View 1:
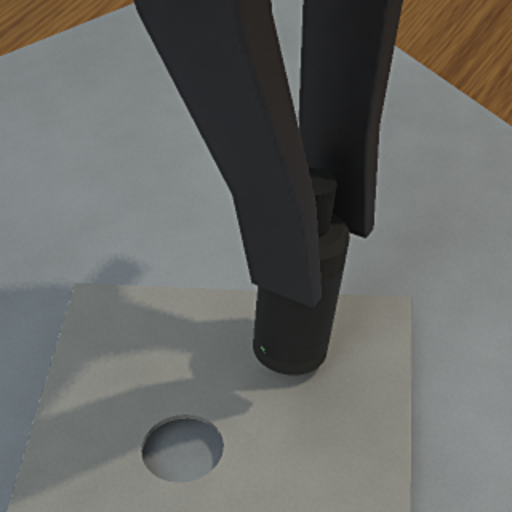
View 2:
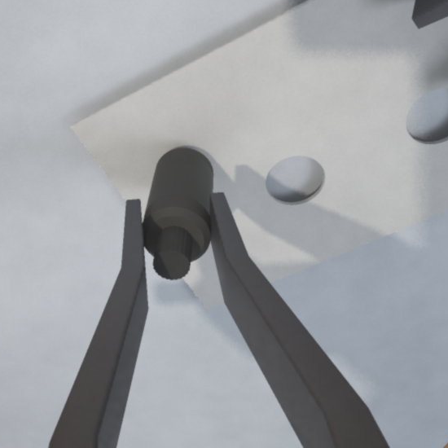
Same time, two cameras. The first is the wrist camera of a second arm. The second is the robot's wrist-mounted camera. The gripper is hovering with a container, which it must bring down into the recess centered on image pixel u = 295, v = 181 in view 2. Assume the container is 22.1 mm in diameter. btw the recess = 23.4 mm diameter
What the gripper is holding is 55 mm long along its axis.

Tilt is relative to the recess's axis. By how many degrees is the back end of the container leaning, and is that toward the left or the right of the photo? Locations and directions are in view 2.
5°, toward the left.
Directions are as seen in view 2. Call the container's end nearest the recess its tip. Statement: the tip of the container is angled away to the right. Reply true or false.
true
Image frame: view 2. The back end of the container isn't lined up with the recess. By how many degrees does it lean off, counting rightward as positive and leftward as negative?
-5°
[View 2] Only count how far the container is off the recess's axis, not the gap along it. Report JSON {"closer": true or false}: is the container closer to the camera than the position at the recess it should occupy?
{"closer": true}
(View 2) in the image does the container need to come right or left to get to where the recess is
right
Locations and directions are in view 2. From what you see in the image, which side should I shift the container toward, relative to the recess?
The right
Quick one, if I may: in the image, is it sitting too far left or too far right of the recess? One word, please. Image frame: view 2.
left
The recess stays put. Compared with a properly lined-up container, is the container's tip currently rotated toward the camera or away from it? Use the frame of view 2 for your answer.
The tip is rotated 5° away from the camera.
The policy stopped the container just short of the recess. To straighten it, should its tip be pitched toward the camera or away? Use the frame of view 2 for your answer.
Its tip should be pitched toward the camera.
